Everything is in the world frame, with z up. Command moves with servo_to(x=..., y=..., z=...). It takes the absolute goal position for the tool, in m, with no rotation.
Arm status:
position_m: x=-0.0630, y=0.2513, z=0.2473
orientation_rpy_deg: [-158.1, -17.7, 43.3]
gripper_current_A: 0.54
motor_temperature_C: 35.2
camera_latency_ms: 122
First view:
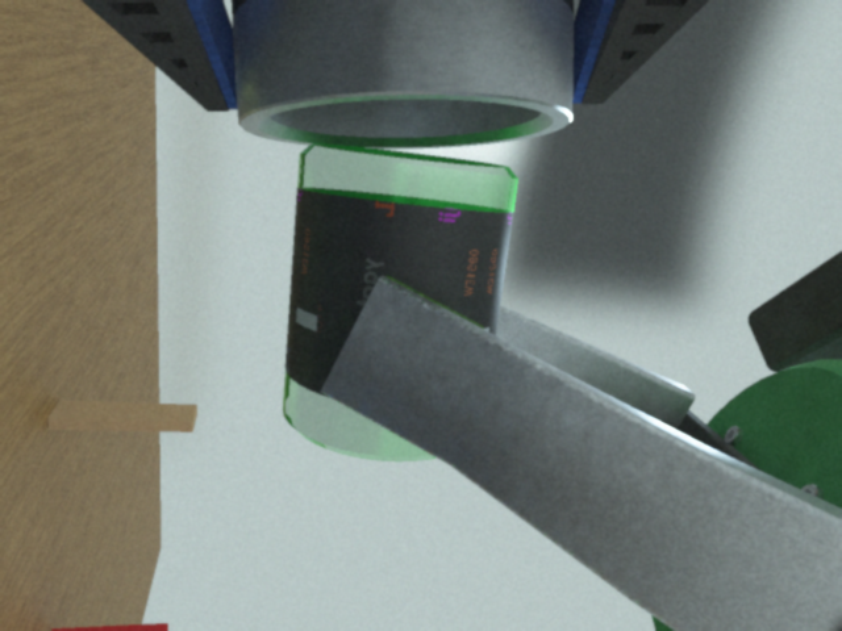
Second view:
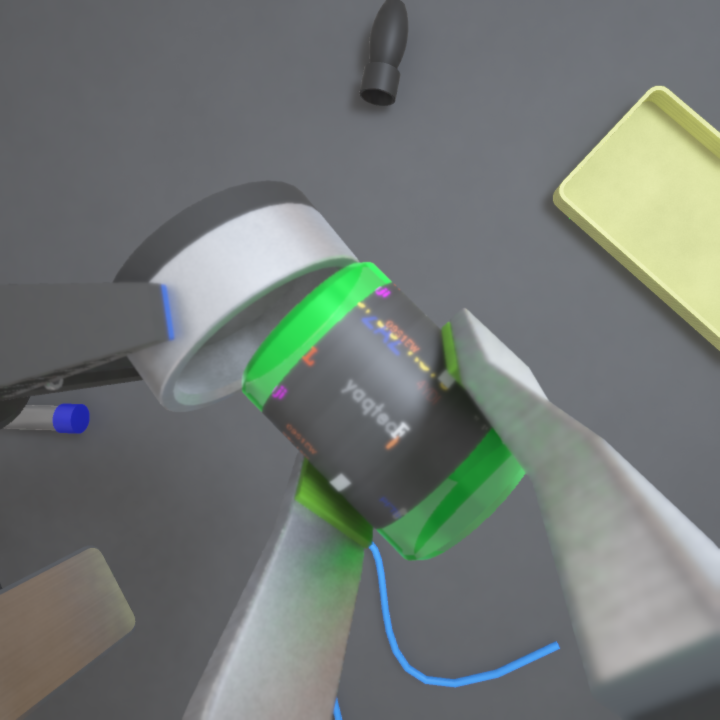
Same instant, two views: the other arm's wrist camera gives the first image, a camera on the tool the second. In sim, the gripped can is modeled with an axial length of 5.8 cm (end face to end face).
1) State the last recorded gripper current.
0.54 A
